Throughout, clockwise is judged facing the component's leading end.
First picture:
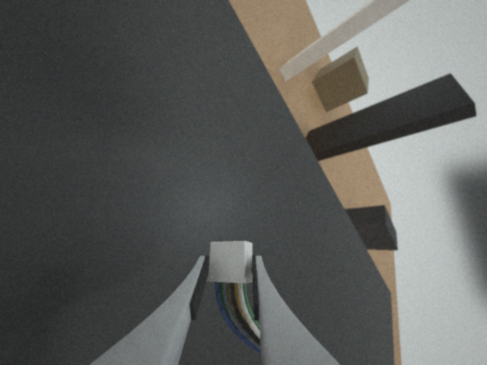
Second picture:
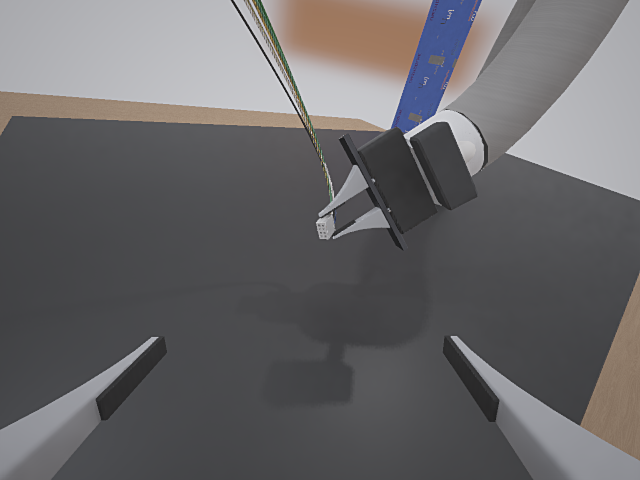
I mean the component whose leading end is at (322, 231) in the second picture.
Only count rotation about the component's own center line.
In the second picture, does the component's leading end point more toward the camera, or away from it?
Toward
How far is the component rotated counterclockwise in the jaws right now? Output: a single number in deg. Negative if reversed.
-21
